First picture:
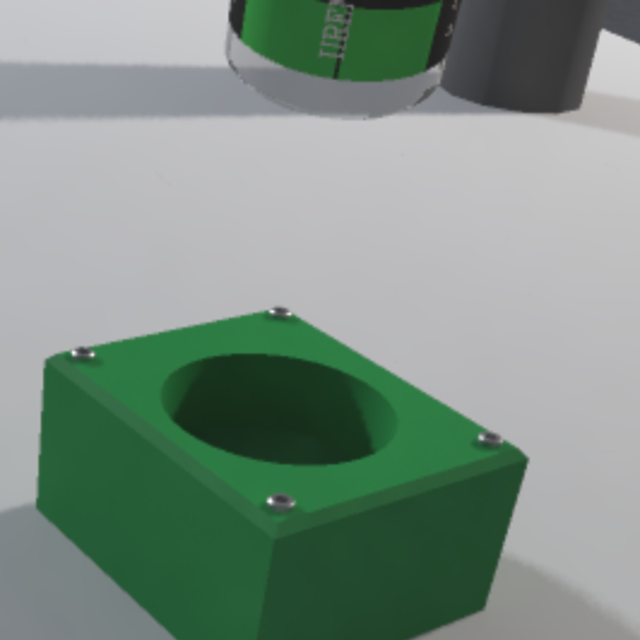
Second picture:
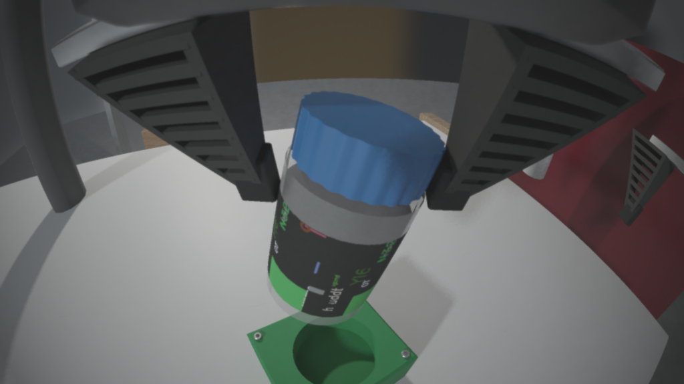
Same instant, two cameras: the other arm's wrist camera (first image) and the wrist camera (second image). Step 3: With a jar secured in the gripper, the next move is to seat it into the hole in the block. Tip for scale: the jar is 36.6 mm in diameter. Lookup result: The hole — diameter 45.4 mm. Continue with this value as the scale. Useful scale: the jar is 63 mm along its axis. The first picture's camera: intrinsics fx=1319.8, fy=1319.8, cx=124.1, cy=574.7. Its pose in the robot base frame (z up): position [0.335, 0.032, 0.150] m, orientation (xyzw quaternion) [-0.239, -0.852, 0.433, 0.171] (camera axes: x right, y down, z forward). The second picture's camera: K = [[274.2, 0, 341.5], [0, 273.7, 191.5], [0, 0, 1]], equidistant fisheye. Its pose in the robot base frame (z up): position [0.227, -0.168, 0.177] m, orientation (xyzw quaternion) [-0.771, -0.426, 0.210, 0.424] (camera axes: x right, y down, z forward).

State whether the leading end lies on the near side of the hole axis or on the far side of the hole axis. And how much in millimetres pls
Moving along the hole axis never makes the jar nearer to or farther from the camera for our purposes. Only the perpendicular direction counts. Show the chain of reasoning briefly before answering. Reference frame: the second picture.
The second picture: leading end at (316, 283), hole at (335, 350)
The first picture: leading end at (330, 70), hole at (278, 405)
Let g be the gap along the axis, d the offset away from the second picture's camera, and s the offset to the right in the second picture
s ≈ -8.0 mm
In the second picture it looks 24.0 mm out along the axis: 0.4 g + 0.92 d + 0.06 s = 24.0
In the first picture it looks 57.0 mm out along the axis: 0.9 g + 0.1 d - 0.43 s = 57.0
Solving: g = 59.4 mm, d = 0.8 mm
So: Far side, 0.8 mm
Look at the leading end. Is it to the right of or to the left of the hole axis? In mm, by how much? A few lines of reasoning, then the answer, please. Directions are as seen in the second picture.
Leading end at (316, 283), hole at (335, 350)
Gap along the axis ≈ 59.6 mm
Pushed straight in, it lands at (320, 348)
Its miss has a component of 15.3 px left
Scale that way ≈ 1.9 px/mm
Offset = 15.3 / 1.9 = 8.1 mm
So: Left, 8.1 mm
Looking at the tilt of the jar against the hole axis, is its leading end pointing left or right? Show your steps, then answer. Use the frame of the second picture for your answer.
Leading end at (316, 283)
50 mm back along its center line: (359, 164)
If it were straight, that would be at (312, 157)
The difference has a component of 46.7 px right
At about 4.03 px/mm, that's 46.7 / 4.03 = 11.6 mm
Its top leans asin(11.6 / 50) = 13° that way, so its leading end points left
So: Left
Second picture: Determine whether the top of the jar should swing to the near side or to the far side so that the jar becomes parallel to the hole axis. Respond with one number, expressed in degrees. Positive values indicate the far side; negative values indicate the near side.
1
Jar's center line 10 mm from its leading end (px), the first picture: (341, 12)
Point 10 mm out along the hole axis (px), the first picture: (286, 357)
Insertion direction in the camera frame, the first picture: [-0.09, 0.82, 0.57]
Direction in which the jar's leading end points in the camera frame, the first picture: [-0.07, 0.67, 0.74]
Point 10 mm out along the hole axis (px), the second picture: (336, 342)
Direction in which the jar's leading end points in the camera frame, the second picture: [-0.27, 0.79, 0.54]
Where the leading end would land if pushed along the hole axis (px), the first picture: (277, 386)
